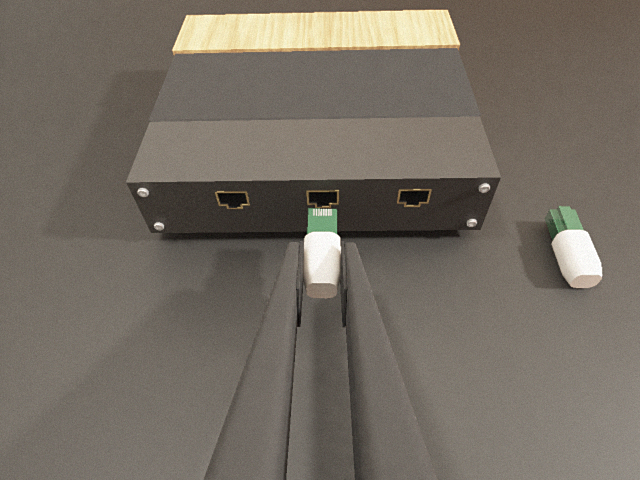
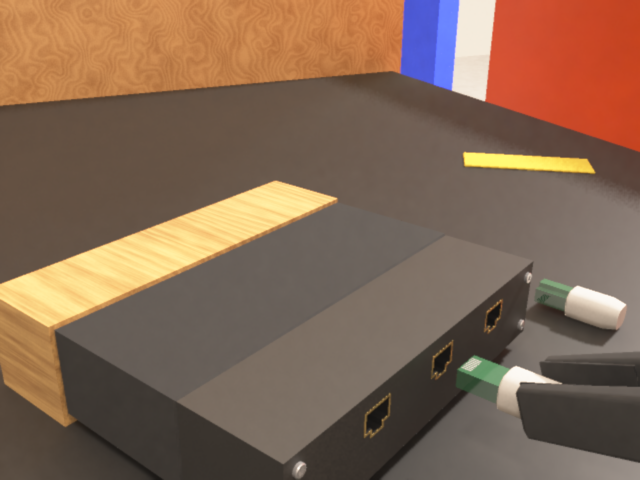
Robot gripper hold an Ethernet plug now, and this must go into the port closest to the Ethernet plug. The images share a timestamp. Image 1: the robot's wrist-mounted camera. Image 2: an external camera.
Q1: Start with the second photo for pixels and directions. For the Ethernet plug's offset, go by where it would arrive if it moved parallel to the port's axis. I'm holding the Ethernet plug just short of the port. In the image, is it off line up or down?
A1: down
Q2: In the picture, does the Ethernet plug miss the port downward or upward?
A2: It misses downward in the picture.
